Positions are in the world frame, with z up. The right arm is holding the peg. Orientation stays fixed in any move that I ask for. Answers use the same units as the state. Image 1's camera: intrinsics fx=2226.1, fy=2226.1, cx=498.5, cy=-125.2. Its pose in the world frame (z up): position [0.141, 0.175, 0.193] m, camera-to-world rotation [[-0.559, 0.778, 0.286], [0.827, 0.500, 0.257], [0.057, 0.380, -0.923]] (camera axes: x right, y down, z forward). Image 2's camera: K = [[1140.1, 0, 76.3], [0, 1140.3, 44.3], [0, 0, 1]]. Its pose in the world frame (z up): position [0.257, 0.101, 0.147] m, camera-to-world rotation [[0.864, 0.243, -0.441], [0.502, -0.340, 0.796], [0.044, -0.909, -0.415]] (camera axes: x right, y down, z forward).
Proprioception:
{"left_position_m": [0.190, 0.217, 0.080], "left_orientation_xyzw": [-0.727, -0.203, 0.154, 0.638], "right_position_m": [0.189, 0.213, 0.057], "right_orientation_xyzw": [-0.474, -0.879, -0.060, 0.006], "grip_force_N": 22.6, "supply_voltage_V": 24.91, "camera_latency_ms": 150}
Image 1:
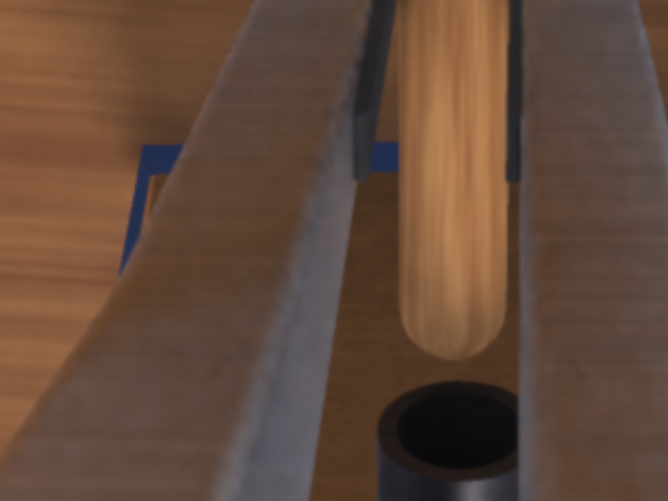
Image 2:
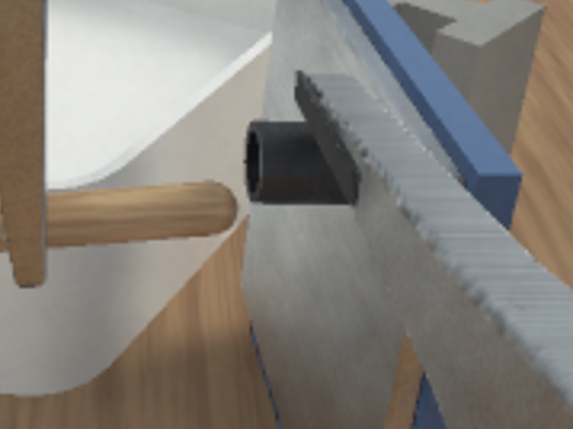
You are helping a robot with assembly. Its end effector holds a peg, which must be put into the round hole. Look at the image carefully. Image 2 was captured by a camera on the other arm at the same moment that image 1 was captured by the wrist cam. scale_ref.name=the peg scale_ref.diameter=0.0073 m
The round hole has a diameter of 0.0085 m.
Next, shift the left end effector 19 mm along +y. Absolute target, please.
[0.190, 0.236, 0.080]
